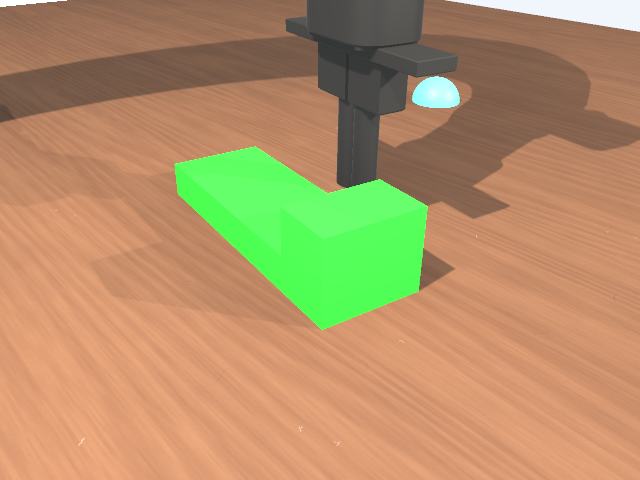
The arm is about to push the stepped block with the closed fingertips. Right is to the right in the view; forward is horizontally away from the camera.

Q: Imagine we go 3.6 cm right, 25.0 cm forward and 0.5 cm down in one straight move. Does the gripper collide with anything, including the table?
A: No.
